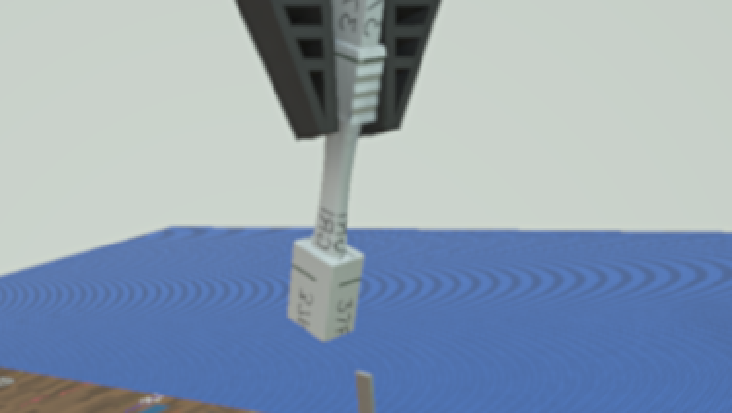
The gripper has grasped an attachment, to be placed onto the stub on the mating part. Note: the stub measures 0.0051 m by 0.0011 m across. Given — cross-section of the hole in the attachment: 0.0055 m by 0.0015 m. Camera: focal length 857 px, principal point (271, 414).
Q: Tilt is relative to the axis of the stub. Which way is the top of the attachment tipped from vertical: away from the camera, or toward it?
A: toward

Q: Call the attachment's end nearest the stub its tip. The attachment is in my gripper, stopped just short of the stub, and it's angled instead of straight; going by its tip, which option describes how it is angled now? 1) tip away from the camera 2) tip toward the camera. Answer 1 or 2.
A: 1

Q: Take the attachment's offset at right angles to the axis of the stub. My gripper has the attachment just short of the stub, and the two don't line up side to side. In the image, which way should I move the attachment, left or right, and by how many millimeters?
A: Right, 9.5 mm

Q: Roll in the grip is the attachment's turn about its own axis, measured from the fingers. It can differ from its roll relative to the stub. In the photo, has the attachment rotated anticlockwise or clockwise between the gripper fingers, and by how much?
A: It has rotated 20.0° anticlockwise between the fingers.

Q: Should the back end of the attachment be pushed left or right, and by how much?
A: Left, 10.6°

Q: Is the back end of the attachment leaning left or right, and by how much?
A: Right, 10.6°
